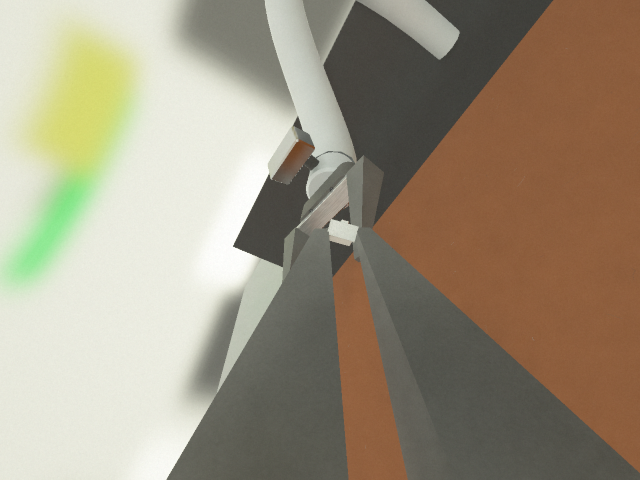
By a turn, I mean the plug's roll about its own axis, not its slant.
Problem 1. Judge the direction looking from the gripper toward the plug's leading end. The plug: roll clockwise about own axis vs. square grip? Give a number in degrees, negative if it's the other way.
17
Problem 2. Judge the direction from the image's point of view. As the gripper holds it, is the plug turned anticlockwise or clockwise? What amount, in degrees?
clockwise, 17°
